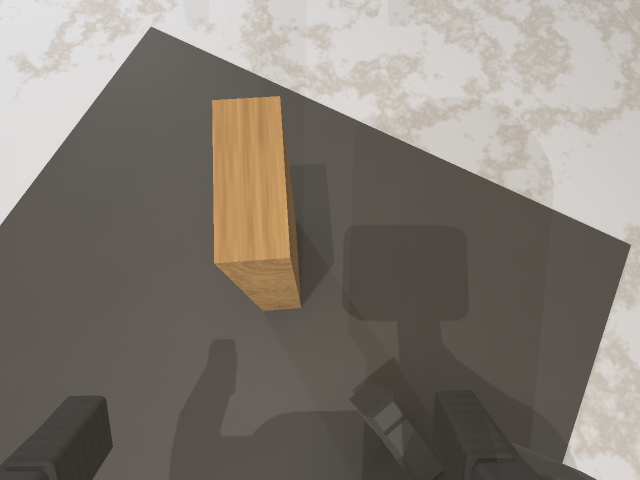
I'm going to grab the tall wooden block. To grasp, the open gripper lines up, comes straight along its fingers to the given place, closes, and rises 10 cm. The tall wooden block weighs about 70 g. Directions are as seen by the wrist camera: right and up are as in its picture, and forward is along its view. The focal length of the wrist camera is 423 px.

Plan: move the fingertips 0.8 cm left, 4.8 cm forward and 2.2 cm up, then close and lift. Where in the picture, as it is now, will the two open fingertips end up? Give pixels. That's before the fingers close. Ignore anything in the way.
(155, 304) and (376, 302)

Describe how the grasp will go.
A finger catches its edge, and pushes it aside.

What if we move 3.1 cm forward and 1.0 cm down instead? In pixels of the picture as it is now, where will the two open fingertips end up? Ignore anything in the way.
(157, 411) and (407, 408)

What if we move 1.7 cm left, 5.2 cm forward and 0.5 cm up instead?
(134, 346) and (349, 344)

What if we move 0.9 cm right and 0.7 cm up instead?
(146, 395) and (468, 390)

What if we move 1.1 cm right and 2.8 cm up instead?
(155, 309) and (476, 305)

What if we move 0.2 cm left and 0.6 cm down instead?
(101, 447) and (423, 441)

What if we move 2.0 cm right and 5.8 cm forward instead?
(236, 357) and (443, 354)
